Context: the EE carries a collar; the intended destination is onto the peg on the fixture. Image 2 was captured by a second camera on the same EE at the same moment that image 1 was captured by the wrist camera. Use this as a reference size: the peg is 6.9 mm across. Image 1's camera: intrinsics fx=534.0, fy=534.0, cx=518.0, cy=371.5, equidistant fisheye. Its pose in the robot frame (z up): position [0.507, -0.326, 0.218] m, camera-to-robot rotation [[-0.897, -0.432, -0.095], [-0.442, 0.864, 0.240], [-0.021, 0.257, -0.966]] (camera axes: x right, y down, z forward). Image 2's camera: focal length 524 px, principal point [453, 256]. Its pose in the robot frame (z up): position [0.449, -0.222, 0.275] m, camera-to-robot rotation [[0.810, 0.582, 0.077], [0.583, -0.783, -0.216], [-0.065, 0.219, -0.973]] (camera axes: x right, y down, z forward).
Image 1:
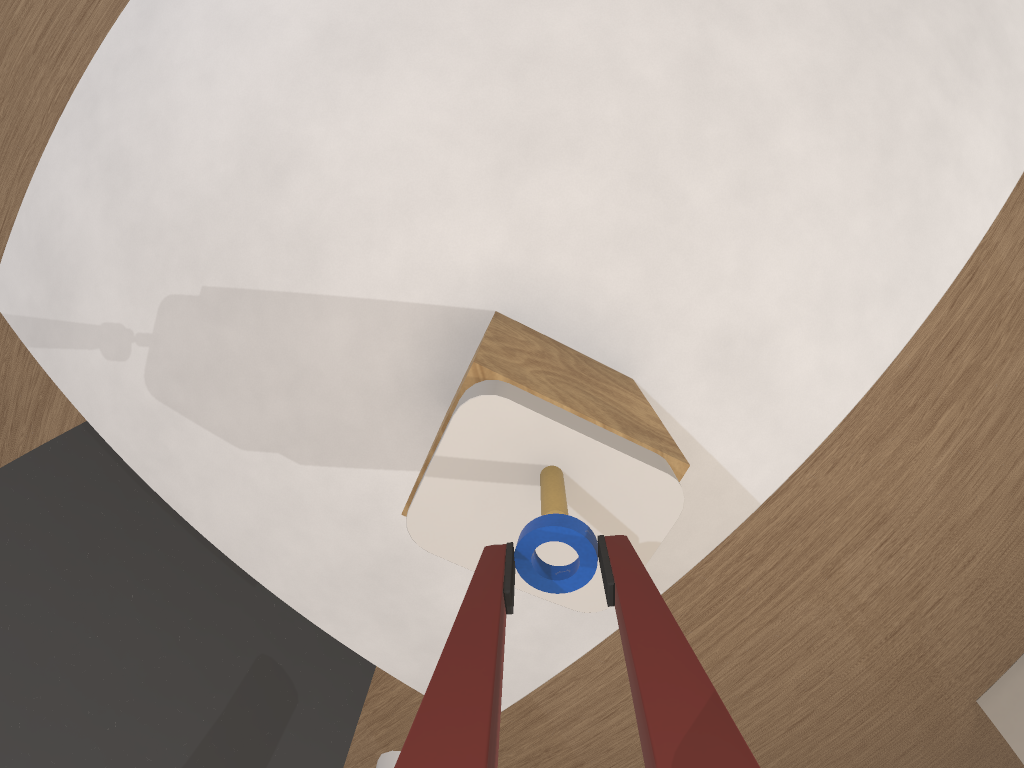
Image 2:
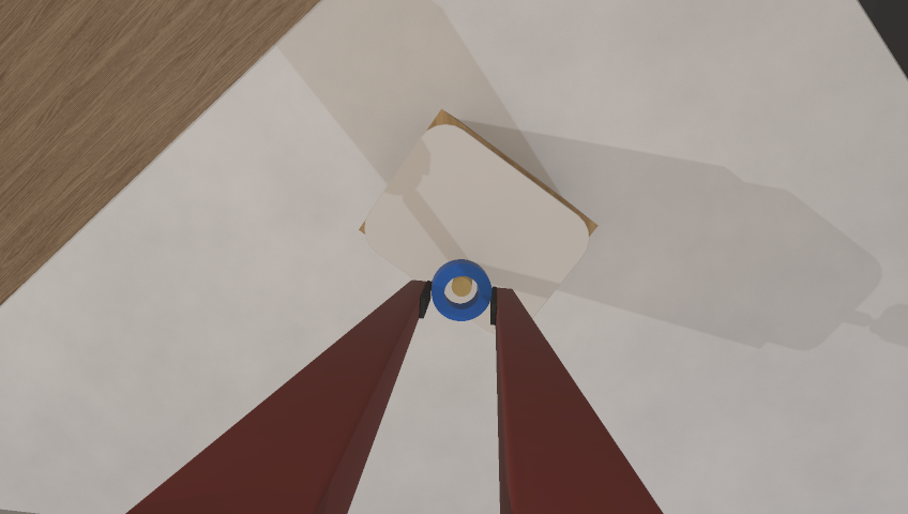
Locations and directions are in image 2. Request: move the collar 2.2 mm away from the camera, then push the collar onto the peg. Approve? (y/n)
No. Tilt the collar's tail end 7.9° left, pivoting on its leading end. Then make that move, and slide it straight on.
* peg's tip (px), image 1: [555, 522]
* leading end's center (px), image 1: [557, 547]
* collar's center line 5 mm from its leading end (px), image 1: [555, 559]
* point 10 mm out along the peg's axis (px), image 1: [557, 544]
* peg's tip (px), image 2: [461, 287]
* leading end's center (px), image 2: [460, 287]
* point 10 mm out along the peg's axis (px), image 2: [459, 295]
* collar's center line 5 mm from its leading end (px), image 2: [461, 292]
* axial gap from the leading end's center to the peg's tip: 8.0 mm
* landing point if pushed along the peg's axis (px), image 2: [461, 280]
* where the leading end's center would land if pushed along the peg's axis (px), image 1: [556, 529]
